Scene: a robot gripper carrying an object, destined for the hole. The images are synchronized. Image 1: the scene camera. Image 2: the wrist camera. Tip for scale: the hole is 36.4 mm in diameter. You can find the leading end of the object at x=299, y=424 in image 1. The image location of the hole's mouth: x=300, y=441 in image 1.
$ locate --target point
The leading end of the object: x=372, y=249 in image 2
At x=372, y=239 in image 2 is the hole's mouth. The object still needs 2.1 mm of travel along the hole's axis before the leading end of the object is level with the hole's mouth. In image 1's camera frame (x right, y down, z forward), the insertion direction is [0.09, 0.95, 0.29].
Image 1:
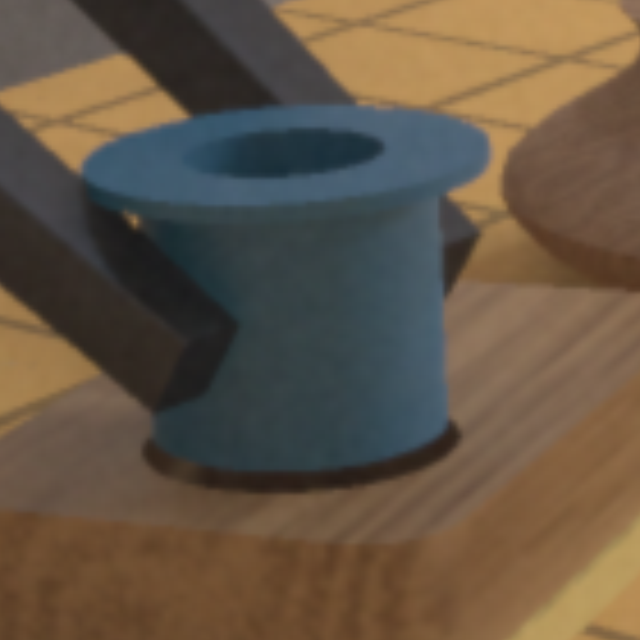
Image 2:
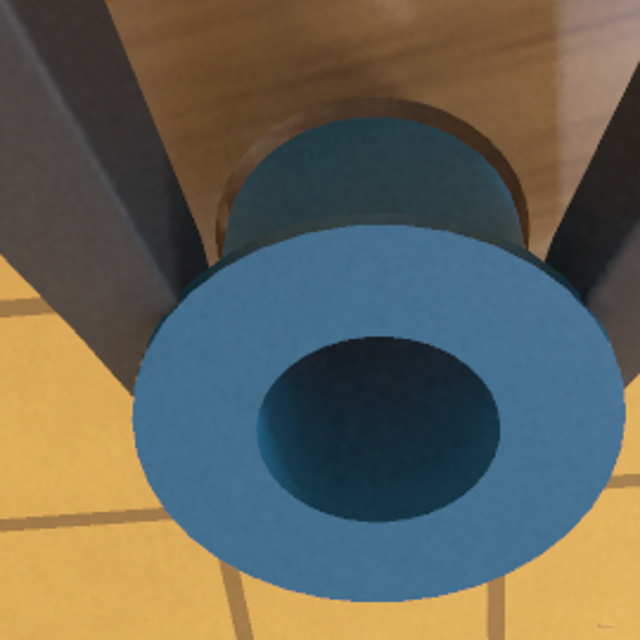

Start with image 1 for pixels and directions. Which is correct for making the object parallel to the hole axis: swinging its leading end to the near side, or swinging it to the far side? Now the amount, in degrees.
0°
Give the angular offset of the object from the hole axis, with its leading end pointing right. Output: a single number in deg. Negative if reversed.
0
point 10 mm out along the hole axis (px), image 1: x=295, y=358
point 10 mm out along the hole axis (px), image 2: x=373, y=288
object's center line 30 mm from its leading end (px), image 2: x=377, y=421
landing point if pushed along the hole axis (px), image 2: x=372, y=239
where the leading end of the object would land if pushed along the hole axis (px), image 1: x=300, y=441
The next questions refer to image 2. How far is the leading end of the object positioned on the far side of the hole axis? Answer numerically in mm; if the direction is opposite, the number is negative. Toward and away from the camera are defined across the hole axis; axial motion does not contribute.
0.0
